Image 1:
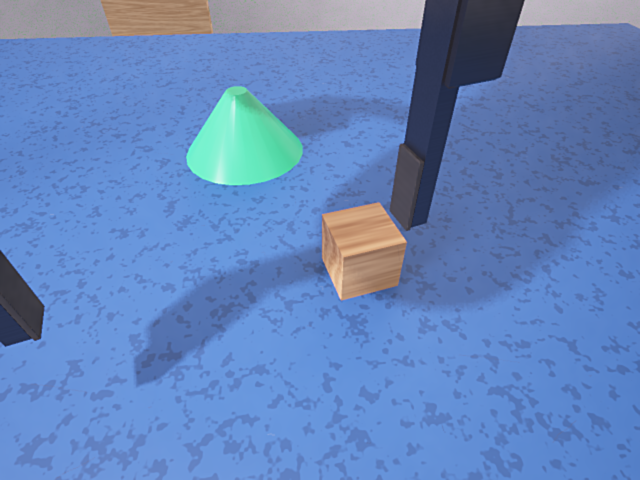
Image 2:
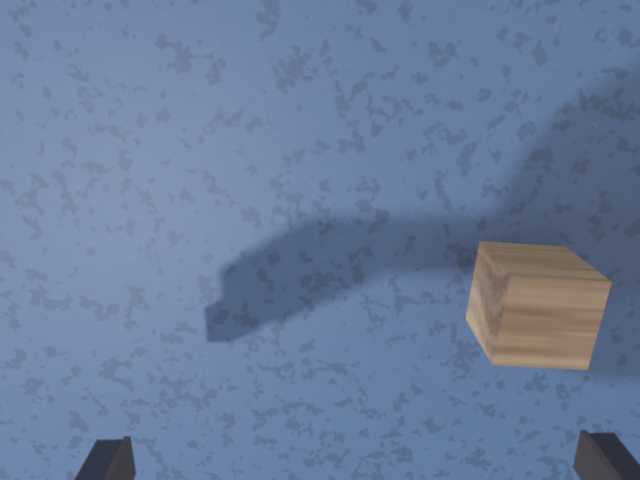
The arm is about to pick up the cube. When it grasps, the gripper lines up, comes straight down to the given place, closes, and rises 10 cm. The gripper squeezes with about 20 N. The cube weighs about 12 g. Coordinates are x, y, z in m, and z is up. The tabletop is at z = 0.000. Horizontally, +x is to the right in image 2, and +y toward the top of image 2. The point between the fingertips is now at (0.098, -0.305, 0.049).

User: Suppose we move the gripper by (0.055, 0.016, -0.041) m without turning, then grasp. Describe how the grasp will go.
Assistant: It's held firmly, and lifts cleanly.
